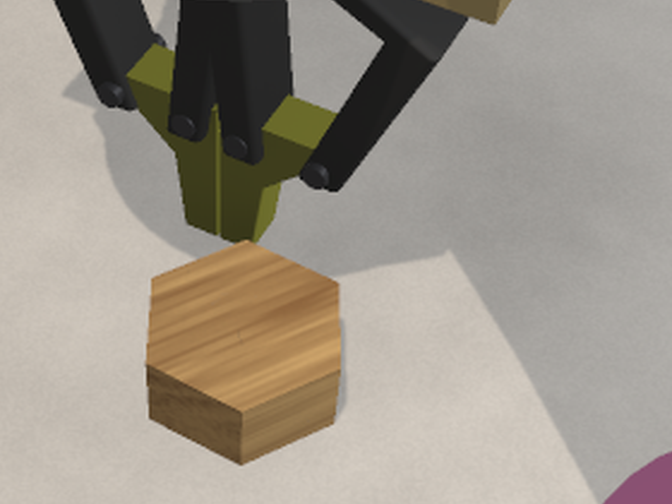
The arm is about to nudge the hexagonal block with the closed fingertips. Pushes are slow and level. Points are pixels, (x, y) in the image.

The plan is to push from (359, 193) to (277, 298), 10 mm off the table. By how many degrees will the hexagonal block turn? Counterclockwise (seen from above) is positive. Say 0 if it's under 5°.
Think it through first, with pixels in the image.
In the image, it goes mostly down.
The center of mass is at (243, 351). Projected to the push's height, it's at (243, 342).
The push's line passes through the center of mass.
Pushing down, through the center of mass, slides it with almost no turn.
Answer: 0
